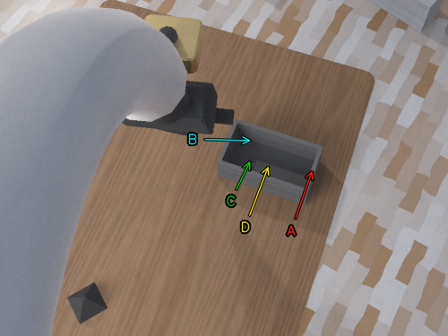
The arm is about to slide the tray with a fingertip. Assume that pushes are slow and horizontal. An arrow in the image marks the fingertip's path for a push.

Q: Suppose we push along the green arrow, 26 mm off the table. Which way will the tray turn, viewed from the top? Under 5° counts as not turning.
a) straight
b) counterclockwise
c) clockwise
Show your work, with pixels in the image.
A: The push goes from [236, 189] to [249, 162].
In the image, it goes mostly up.
The center of mass is at [269, 163]. Projected to the push's height, it's at [269, 157].
The push's line passes left of the center of mass.
Pushing up, left of the center of mass, turns it clockwise.
Answer: c
